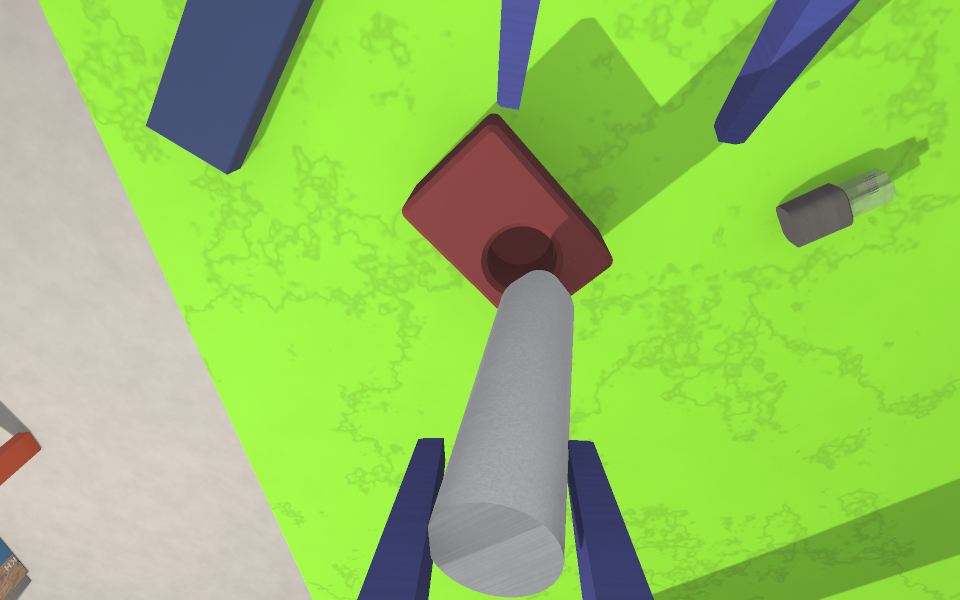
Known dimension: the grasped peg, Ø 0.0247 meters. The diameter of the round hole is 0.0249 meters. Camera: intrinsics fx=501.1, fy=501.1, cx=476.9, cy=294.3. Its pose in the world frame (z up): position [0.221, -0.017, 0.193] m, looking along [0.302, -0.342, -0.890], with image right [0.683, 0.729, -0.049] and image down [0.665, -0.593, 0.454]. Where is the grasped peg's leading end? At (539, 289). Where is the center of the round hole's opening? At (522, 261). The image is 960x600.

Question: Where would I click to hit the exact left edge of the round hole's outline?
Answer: (487, 265)
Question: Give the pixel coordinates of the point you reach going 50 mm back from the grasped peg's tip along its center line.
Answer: (525, 370)
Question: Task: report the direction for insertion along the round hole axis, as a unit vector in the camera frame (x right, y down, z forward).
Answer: [0.05, -0.45, 0.89]
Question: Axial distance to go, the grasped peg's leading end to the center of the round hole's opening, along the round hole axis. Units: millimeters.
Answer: 1.2 mm
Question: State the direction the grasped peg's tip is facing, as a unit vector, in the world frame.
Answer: [0.09, 0.10, -0.99]
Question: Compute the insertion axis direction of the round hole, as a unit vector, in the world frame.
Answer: [0.00, 0.00, -1.00]
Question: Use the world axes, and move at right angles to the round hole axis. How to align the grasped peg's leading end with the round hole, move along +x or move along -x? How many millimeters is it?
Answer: -x, 12.1 mm
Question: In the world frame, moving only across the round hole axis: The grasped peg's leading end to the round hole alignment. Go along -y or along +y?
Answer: +y
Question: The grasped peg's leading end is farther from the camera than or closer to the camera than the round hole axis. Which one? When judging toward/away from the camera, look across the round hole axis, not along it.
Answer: Farther
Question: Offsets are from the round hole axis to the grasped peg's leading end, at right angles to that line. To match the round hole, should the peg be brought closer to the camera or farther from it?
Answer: Closer
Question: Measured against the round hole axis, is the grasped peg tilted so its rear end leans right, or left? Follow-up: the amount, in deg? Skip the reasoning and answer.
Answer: Left, 8°
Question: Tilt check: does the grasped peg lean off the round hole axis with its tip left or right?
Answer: Right
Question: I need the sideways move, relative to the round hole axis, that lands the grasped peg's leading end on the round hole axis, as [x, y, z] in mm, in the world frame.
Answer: [-12.1, 2.0, 0.0]
